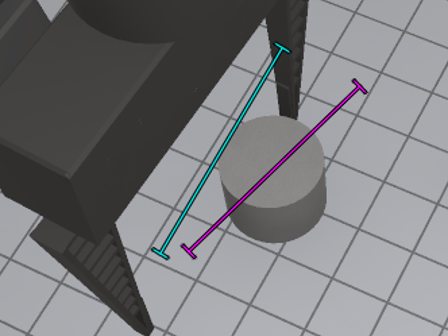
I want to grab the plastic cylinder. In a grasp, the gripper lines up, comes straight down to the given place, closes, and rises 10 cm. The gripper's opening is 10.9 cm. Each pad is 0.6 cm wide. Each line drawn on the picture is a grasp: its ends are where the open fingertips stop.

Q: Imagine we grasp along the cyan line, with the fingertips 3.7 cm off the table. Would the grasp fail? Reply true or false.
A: true
